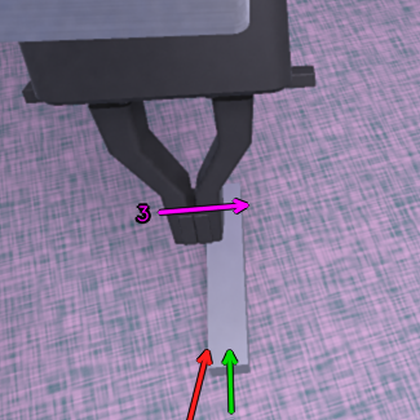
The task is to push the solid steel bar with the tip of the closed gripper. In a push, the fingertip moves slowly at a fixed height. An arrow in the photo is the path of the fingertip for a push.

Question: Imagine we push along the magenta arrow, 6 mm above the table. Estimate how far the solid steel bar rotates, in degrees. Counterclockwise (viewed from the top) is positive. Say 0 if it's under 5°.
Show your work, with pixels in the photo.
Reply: The push goes from (160, 212) to (245, 205).
In the photo, it goes mostly right.
The center of mass is at (226, 273).
The push's line passes above the center of mass.
Pushing right, above the center of mass, turns it clockwise.
Answer: -26
